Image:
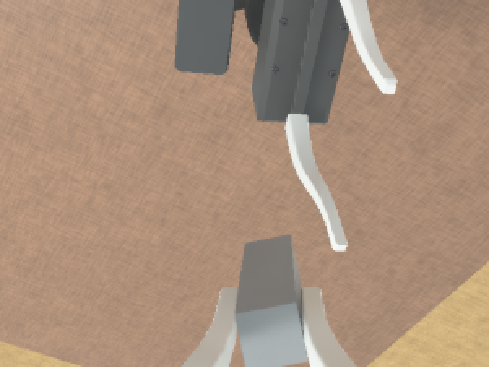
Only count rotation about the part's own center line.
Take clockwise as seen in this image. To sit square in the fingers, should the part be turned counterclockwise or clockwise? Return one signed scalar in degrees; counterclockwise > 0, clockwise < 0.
-11
